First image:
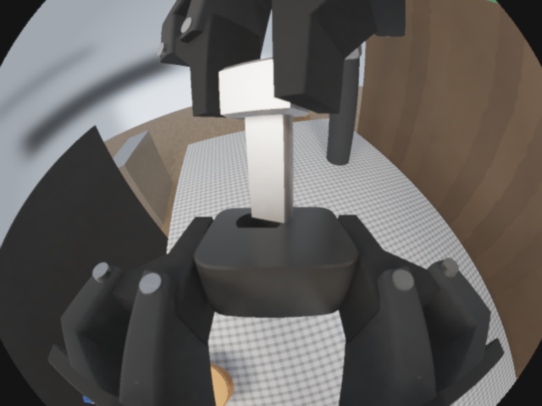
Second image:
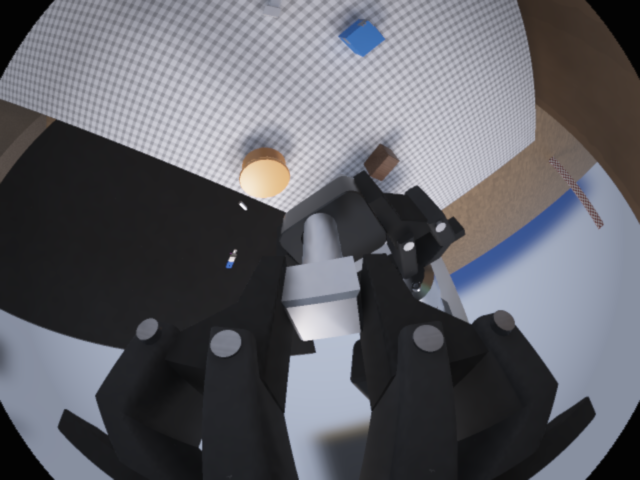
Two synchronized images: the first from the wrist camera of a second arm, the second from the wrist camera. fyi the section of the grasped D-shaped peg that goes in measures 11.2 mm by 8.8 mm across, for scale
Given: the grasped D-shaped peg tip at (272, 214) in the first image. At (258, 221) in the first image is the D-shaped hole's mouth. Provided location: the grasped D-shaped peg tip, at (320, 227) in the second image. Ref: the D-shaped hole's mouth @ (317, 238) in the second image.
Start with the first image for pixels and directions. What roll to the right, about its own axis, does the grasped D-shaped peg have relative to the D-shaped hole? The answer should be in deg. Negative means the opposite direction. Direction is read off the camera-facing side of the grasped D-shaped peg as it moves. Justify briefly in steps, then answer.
Across its leading end, its midline runs from (254, 211) to (292, 217)
Matched to the D-shaped hole, that would run from (252, 215) to (293, 214)
So it's rolled about 24° to the left
Final answer: -24
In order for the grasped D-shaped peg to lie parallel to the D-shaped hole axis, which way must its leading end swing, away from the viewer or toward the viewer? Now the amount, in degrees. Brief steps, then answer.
Leading end at (272, 214)
30 mm back along its center line: (268, 98)
If it were straight, that would be at (270, 98)
The difference has a component of 0.4 px toward the viewer
At about 0.69 px/mm, that's 0.4 / 0.69 = 0.6 mm
Its back end leans asin(0.6 / 30) = 1° that way, so its leading end points away from the viewer
Final answer: toward, 1 deg
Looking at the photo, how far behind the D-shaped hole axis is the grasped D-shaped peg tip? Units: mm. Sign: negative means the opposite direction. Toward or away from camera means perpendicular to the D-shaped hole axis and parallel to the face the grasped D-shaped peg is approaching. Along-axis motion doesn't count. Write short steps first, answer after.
The first image: leading end at (272, 214), D-shaped hole at (258, 221)
The second image: leading end at (320, 227), D-shaped hole at (317, 238)
Let g be the gap along the axis, d the offset away from the first image's camera, and s the offset to the right in the first image
s ≈ 3.8 mm
In the first image it looks 1.6 mm out along the axis: 0.89 g + 0.46 d - 0.02 s = 1.6
In the second image it looks -3.9 mm out along the axis: 0.56 g - 0.67 d - 0.49 s = -3.9
Solving: g = 0.2 mm, d = 3.2 mm
Final answer: 3.2
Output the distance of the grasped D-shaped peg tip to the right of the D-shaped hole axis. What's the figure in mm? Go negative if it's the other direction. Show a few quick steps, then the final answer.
Leading end at (272, 214), D-shaped hole at (258, 221)
Gap along the axis ≈ 0.3 mm
Pushed straight in, it lands at (272, 215)
Its miss has a component of 14.4 px to the right
Scale that way ≈ 3.78 px/mm
Offset = 14.4 / 3.78 = 3.8 mm
Final answer: 3.8
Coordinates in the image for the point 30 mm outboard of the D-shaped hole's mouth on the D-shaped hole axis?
(253, 98)
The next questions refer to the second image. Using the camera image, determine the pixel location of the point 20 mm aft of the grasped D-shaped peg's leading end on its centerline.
(323, 267)
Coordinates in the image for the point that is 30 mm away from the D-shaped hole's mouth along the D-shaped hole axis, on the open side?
(320, 305)
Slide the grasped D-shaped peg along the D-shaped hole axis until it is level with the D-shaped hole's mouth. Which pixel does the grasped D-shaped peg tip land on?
(320, 227)
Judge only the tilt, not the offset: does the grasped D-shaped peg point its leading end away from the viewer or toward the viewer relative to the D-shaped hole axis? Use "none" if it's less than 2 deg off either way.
none
